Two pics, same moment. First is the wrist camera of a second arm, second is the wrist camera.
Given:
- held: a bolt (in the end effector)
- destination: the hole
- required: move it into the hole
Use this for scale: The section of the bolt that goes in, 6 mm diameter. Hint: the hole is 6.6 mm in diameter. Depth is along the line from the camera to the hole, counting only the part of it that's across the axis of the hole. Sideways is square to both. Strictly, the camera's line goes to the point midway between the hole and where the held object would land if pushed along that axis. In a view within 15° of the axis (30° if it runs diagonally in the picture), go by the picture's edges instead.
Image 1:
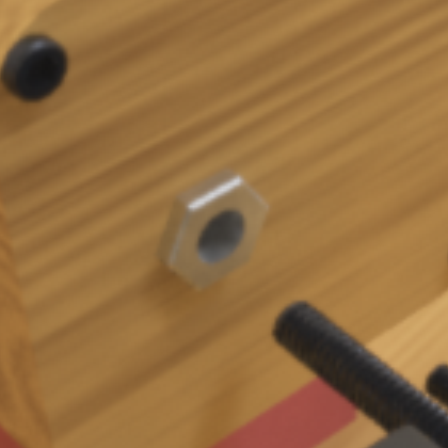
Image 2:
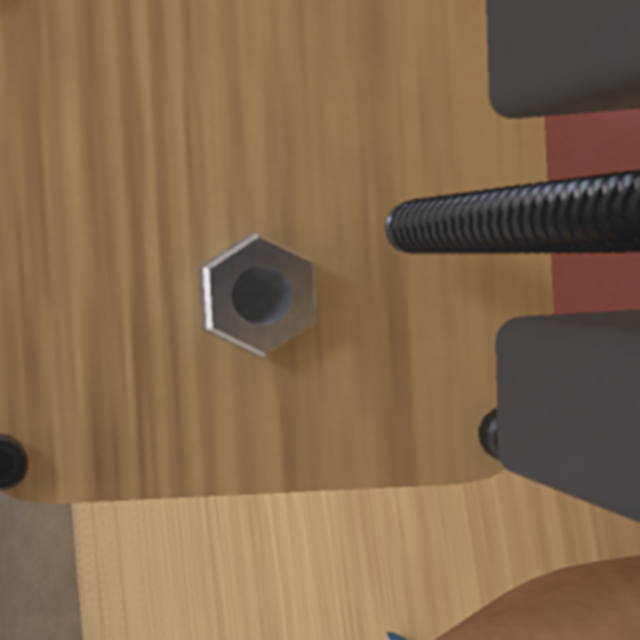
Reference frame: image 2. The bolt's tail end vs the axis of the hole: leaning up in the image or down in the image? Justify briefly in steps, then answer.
Tip at [412, 226]
20 mm back along its center line: [557, 216]
If it were straight, that would be at [563, 208]
The difference has a component of 8.2 px down in the image
At about 12.55 px/mm, that's 8.2 / 12.55 = 0.7 mm
Its tail end leans asin(0.7 / 20) = 2° that way, so its tip points up in the image
Answer: down
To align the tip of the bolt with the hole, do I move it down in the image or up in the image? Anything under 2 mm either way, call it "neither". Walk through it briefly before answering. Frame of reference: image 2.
Tip at [412, 226], hole at [261, 295]
Gap along the axis ≈ 2.8 mm
Pushed straight in, it lands at [396, 228]
Its miss has a component of 58.6 px up in the image
Scale that way ≈ 9.05 px/mm
Offset = 58.6 / 9.05 = 6.5 mm
Answer: down
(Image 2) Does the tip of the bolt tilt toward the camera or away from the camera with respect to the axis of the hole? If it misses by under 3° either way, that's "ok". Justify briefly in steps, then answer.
If it were straight, the bolt would be seen about 30° from end-on
It's seen about 29° from end-on
Its tail end leans 30 - 29 = 1° toward the camera, so its tip points away from the camera
Answer: ok
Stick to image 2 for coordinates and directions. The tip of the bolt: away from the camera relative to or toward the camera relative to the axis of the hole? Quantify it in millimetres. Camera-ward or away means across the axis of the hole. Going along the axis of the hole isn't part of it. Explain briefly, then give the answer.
Image 2: tip at [412, 226], hole at [261, 295]
Image 1: tip at [291, 321], hole at [221, 236]
Let g be the gap along the axis, d the offset away from image 2's camera, and s the offset downward in image 2
s ≈ -6.5 mm
In image 2 it looks 14.1 mm out along the axis: 0.37 g + 0.93 d + 0.09 s = 14.1
In image 1 it looks 12.1 mm out along the axis: 0.78 g + 0.52 d - 0.35 s = 12.1
Solving: g = 2.8 mm, d = 14.7 mm
Answer: away, 14.7 mm
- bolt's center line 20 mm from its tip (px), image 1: [408, 415]
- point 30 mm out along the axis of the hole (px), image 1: [413, 381]
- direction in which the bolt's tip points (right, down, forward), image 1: [-0.64, -0.46, 0.61]
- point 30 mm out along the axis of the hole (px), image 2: [431, 301]
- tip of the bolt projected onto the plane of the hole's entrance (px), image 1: [275, 309]
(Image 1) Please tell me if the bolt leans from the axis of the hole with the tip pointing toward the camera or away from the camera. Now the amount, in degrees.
away, 2°
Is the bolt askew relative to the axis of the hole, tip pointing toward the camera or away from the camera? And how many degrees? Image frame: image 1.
away, 2°
